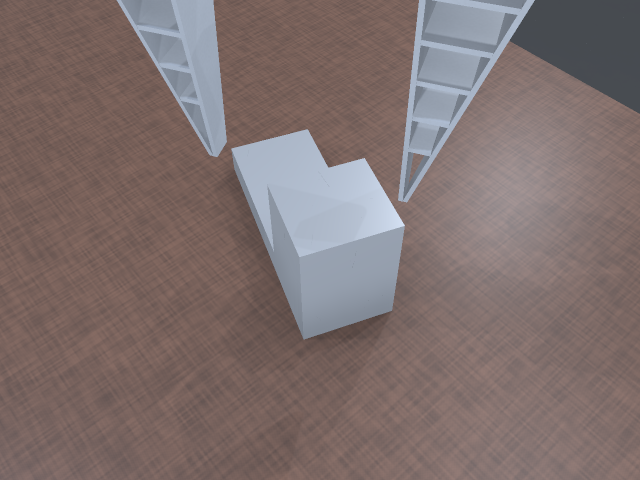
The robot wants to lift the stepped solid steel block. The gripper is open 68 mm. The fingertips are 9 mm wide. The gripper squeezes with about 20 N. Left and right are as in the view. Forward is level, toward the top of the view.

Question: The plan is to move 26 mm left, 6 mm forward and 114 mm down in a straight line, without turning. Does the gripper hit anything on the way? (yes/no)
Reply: yes
